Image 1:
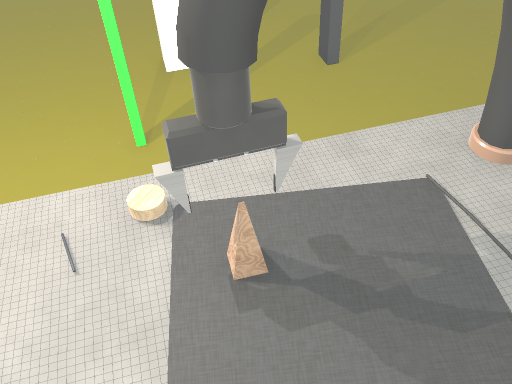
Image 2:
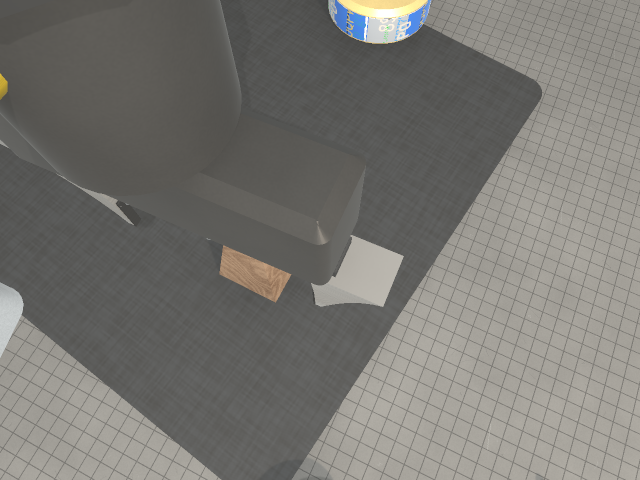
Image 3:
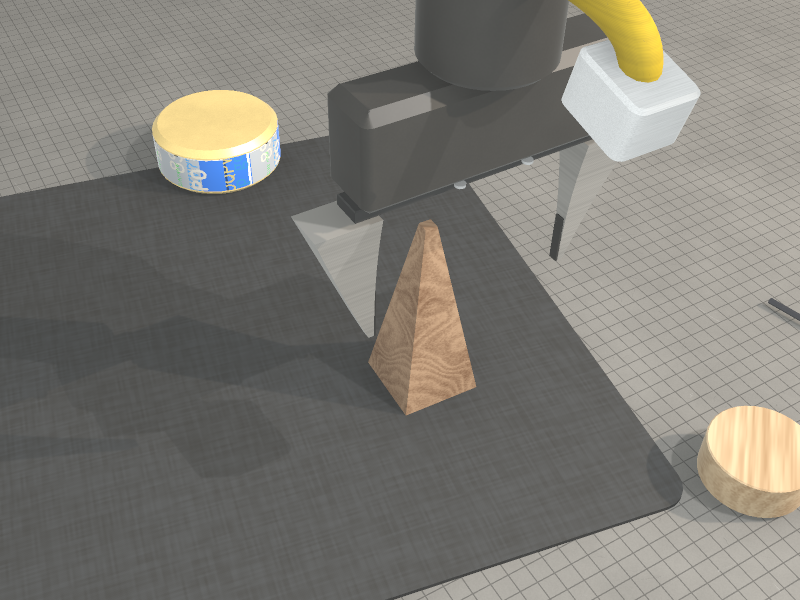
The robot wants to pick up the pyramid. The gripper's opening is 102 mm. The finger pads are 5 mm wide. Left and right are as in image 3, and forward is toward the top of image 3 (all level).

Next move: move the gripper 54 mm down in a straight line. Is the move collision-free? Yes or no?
Yes
